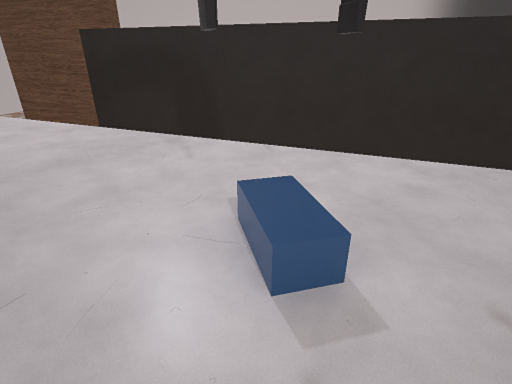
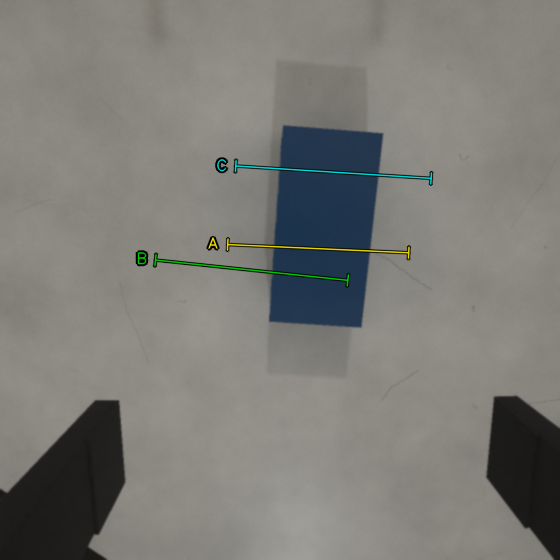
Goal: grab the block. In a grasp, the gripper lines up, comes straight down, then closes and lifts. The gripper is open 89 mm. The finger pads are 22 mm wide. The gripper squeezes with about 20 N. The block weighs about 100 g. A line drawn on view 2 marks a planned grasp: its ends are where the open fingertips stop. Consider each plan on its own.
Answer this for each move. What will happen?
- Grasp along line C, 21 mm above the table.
It's held firmly, and lifts cleanly.
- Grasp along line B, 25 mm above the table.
A finger hits the block on the way in.
